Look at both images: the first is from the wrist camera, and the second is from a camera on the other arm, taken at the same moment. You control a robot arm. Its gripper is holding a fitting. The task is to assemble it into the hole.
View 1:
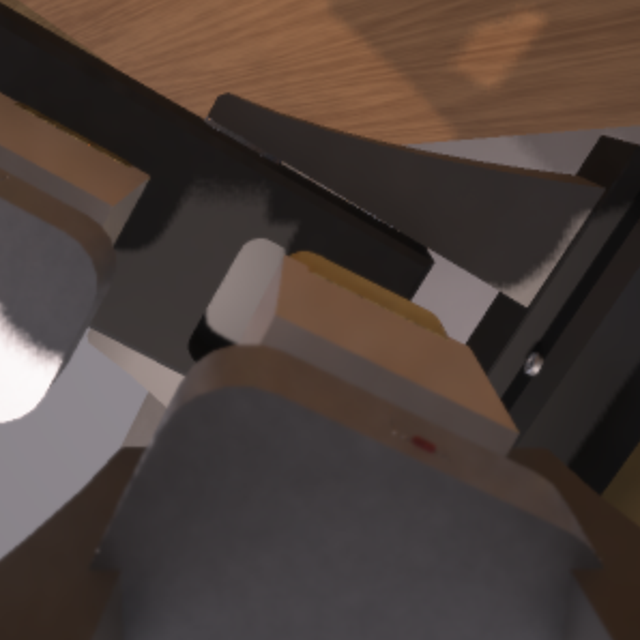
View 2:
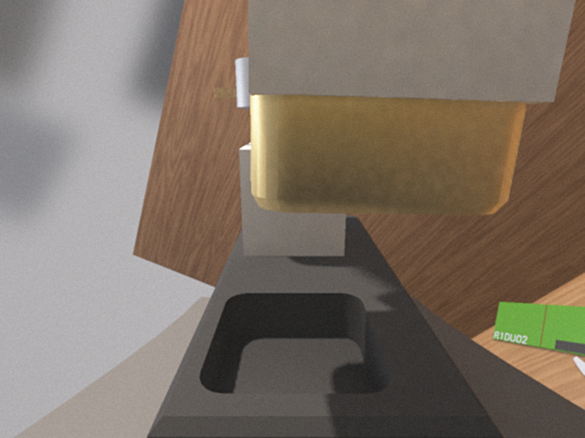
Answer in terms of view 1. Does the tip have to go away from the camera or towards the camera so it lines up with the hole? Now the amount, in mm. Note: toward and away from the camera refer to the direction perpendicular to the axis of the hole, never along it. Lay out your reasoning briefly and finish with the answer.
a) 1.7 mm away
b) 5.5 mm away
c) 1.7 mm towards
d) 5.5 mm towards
View 1: tip at (331, 356), hole at (280, 328)
View 2: tip at (356, 190), hole at (294, 331)
Let g be the gap along the axis, d the offset away from view 1's camera, and s the offset to the right in view 1
s ≈ 9.8 mm
In view 1 it looks 4.1 mm out along the axis: 0.34 g + 0.94 d - 0.08 s = 4.1
In view 2 it looks 20.8 mm out along the axis: 0.82 g - 0.28 d - 0.5 s = 20.8
Solving: g = 29.5 mm, d = -5.5 mm
So: b
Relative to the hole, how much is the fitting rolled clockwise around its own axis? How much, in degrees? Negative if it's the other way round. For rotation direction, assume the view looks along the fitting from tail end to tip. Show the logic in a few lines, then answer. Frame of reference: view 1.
Across its tip, its midline runs from (256, 320) to (404, 392)
Matched to the hole, that would run from (258, 316) to (402, 395)
So it's rolled about 3° counterclockwise
So: -3
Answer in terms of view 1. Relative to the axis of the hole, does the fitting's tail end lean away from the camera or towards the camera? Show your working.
If it were straight, the fitting would be seen about 22° from end-on
It's seen about 20° from end-on
Its tail end leans 22 - 20 = 2° towards the camera, so its tip points away from the camera
So: towards
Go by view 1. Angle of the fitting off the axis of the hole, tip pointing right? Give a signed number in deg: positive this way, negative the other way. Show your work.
Tip at (331, 356)
50 mm back along its center line: (342, 507)
If it were straight, that would be at (344, 519)
The difference has a component of 2.1 px left
At about 8.76 px/mm, that's 2.1 / 8.76 = 0.2 mm
Its tail end leans asin(0.2 / 50) = 0° that way
So: 0
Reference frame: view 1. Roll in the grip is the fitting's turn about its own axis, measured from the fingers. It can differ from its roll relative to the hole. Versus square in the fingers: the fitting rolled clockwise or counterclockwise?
clockwise
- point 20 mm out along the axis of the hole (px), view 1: (276, 364)
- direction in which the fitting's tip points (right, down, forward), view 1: [-0.04, -0.20, 0.98]
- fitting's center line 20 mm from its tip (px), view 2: (367, 47)
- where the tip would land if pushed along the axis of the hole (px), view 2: (348, 352)
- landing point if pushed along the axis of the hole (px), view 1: (327, 304)
